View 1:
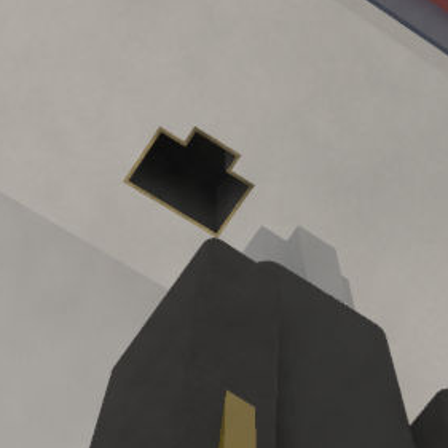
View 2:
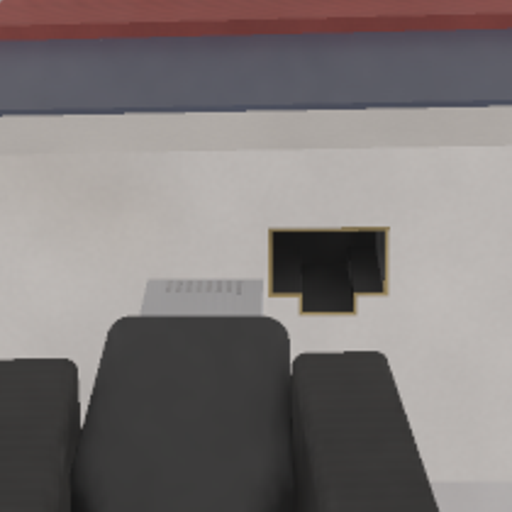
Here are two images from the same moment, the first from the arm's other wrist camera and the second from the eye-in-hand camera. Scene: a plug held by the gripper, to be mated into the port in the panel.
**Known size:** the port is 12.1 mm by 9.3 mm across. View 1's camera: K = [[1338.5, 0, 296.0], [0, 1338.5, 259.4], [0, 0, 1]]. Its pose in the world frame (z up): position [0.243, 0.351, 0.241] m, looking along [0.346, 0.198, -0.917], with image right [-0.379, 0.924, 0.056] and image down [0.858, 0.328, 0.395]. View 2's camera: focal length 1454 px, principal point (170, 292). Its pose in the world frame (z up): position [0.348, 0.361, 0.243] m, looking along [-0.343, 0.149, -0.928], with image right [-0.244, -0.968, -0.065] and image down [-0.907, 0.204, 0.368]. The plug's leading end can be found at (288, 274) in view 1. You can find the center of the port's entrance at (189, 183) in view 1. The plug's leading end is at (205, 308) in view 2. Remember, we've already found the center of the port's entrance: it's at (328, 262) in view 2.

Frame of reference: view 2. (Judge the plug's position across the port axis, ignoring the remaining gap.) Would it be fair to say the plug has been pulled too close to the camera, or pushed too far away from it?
pushed
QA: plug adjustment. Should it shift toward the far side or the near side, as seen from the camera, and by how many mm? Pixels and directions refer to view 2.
Near side, 0.8 mm
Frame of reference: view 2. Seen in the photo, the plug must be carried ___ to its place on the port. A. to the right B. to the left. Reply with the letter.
A
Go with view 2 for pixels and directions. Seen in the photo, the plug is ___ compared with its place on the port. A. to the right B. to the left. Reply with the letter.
B
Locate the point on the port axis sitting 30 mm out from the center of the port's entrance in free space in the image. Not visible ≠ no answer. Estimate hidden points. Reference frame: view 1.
(183, 291)
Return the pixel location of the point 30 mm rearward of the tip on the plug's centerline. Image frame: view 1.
(304, 410)
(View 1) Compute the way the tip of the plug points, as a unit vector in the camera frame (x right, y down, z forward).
[-0.06, -0.39, 0.92]
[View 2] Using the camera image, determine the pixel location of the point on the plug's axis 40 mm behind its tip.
(183, 507)
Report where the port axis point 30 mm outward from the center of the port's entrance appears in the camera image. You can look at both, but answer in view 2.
(340, 380)
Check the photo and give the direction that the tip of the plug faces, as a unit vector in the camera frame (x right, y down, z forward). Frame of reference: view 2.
[0.06, -0.37, 0.93]
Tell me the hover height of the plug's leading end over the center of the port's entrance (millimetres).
11.5 mm
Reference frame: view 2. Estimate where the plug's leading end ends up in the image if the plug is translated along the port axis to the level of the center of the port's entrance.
(210, 268)
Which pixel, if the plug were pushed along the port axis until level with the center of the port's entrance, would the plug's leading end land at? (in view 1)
(283, 235)
